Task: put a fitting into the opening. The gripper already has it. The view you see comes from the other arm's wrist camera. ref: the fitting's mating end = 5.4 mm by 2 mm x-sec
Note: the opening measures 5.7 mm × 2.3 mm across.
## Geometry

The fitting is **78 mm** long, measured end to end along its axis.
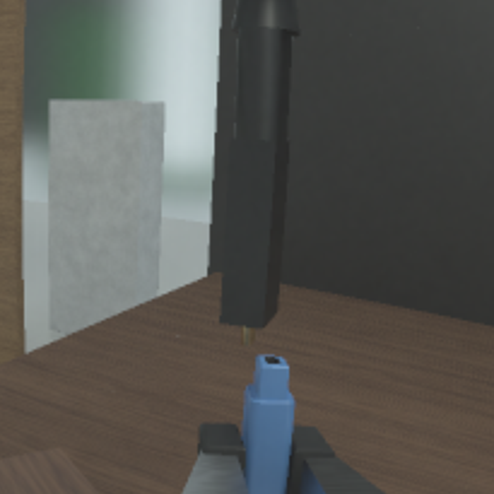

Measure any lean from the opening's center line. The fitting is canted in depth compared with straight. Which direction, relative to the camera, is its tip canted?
Away from the camera

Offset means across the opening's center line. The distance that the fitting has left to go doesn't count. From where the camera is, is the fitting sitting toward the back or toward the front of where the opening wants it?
back

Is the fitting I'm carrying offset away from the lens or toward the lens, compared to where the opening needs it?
It's offset away from the lens.

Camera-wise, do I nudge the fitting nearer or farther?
nearer

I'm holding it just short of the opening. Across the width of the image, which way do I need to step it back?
To the right.

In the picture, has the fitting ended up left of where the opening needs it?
Yes

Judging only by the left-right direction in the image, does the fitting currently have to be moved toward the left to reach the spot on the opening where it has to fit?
No
